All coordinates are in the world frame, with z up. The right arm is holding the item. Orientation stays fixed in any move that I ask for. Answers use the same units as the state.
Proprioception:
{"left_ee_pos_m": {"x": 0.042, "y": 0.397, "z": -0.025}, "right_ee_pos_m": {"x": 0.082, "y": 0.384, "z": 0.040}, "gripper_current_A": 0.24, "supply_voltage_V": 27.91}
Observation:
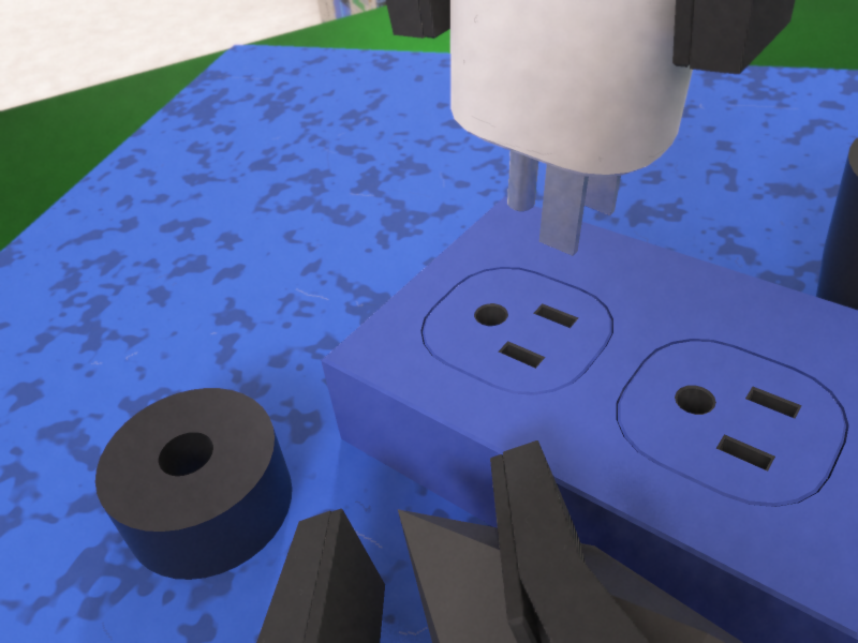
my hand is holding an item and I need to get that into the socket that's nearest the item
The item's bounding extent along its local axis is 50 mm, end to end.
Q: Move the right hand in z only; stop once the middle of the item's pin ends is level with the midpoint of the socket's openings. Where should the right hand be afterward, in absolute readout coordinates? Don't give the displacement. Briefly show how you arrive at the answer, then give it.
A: Now at {"x": 0.082, "y": 0.384, "z": 0.040}
Move by {"x": 0.000, "y": 0.000, "z": -0.027}
x: 0.082 + 0.000 = 0.082
y: 0.384 + 0.000 = 0.384
z: 0.040 - 0.027 = 0.013
Answer: {"x": 0.082, "y": 0.384, "z": 0.013}
